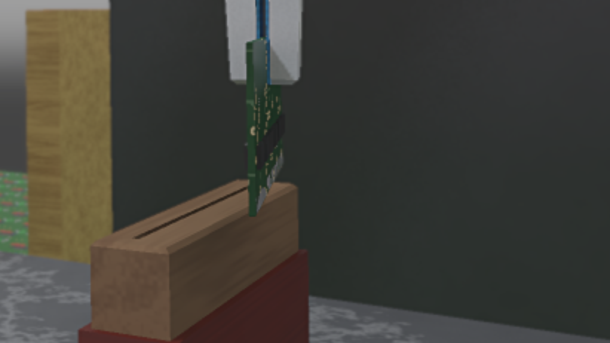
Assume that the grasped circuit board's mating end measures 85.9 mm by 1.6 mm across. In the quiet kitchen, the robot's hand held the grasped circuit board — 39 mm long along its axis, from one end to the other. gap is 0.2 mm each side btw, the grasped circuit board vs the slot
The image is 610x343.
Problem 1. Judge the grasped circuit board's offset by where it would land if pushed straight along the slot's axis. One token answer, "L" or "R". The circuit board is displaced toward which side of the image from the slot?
R

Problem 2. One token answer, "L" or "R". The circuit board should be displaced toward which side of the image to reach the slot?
L

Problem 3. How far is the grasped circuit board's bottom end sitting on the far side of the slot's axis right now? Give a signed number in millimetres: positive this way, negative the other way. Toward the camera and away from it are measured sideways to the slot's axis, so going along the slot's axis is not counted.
-1.8

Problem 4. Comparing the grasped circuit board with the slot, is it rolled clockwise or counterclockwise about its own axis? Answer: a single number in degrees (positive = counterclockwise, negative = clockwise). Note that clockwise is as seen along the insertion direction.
11.9

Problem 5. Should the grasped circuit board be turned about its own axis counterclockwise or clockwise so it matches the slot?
Clockwise

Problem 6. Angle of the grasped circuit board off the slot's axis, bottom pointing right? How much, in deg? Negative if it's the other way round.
0.0

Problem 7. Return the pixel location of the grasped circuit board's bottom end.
(268, 187)

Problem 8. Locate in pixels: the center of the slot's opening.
(200, 209)

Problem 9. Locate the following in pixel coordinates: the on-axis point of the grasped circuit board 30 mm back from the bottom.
(266, 70)

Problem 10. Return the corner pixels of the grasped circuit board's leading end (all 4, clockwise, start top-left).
(276, 165), (282, 165), (256, 215), (249, 215)

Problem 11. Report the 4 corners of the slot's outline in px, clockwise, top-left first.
(134, 236), (245, 186), (251, 187), (142, 237)

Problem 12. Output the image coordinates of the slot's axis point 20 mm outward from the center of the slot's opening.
(199, 132)

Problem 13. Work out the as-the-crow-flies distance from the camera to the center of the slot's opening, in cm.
30.0 cm

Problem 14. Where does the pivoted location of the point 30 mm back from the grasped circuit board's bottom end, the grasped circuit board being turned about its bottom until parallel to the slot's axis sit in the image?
(266, 70)

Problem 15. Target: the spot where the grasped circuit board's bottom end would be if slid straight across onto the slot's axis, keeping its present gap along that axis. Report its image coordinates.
(199, 184)

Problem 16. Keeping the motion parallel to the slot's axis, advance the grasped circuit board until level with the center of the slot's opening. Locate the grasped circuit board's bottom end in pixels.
(268, 212)
